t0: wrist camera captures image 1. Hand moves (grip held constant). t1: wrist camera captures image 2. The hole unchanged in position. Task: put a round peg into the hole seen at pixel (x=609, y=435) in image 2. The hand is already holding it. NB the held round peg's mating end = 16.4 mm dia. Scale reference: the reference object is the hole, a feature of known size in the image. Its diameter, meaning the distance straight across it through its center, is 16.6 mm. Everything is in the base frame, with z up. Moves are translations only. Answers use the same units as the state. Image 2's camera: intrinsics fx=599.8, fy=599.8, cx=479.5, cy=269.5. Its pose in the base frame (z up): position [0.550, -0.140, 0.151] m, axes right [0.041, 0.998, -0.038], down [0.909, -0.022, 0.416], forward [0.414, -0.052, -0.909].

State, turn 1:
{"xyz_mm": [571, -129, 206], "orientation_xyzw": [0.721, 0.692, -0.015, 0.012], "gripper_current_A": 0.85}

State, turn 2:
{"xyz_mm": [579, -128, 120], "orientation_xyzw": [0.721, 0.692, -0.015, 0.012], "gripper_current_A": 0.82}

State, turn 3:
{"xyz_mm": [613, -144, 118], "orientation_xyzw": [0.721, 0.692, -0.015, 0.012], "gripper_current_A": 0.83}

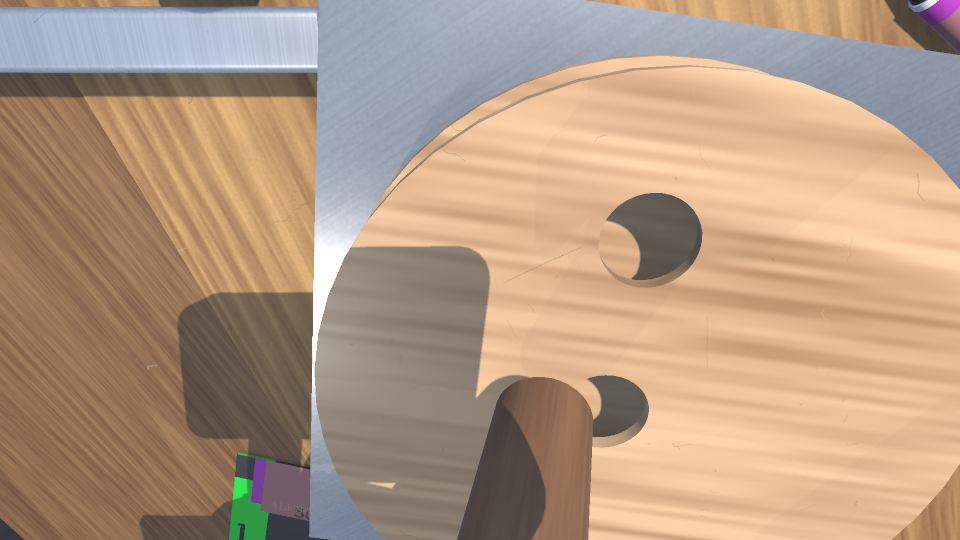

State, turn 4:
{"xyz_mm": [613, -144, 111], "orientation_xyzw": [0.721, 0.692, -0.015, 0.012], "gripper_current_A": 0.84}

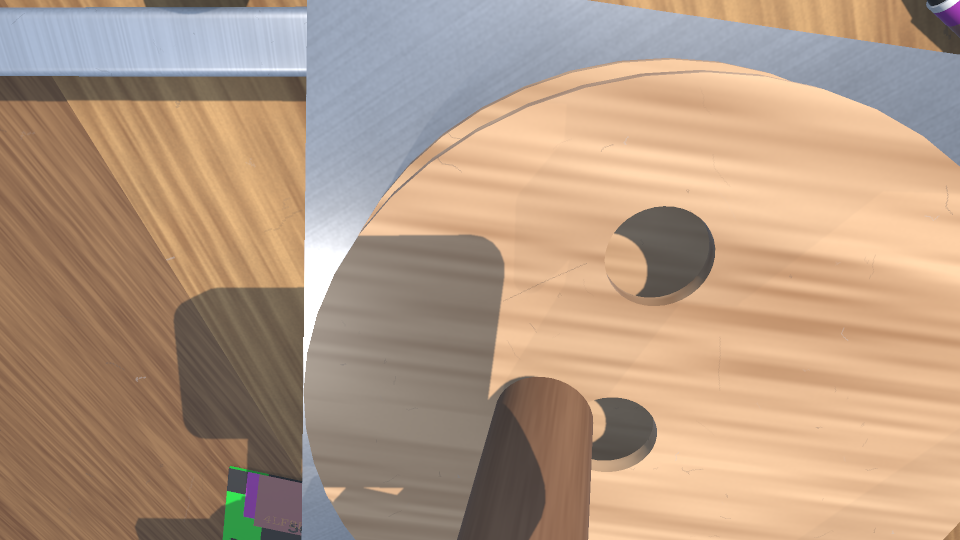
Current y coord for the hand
-144 mm
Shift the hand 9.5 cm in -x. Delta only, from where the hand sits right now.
[-95, 0, 0]
